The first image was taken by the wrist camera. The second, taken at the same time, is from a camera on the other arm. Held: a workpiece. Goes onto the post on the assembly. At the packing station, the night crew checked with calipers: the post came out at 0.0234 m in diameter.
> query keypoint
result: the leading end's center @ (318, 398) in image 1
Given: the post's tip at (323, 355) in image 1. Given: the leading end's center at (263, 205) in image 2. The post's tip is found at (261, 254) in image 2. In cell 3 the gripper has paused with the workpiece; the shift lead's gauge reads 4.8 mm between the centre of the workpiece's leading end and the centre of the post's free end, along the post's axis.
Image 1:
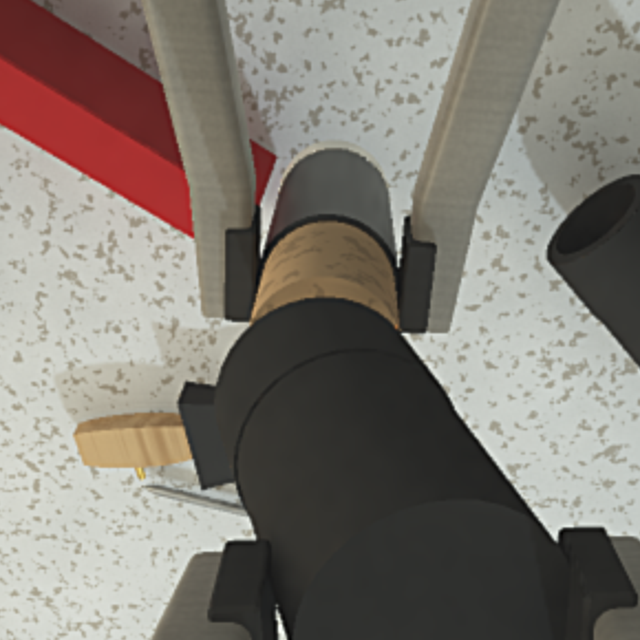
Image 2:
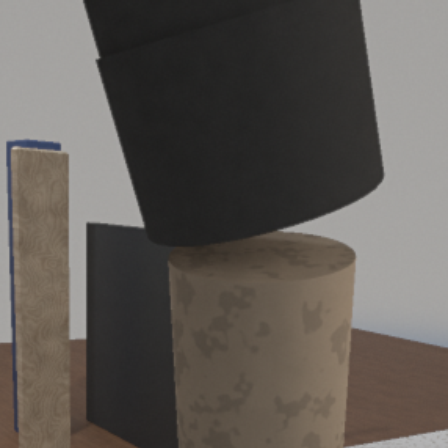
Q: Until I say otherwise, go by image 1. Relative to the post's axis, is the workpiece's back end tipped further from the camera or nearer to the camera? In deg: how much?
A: Further, 1°
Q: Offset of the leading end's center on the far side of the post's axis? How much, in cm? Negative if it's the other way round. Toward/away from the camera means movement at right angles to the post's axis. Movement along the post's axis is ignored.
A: 0.49
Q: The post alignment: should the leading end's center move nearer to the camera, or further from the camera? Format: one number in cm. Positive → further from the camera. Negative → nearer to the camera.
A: -0.49
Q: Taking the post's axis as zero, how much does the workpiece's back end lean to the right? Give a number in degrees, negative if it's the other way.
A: 13
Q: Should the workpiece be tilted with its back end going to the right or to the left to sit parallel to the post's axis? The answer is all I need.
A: Left
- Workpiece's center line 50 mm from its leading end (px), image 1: (408, 575)
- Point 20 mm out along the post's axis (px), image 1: (320, 405)
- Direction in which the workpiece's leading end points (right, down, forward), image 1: [-0.21, -0.52, 0.83]
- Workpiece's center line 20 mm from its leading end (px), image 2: (225, 29)
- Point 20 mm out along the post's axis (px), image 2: (262, 74)
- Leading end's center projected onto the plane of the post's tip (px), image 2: (263, 243)
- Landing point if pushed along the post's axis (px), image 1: (318, 386)
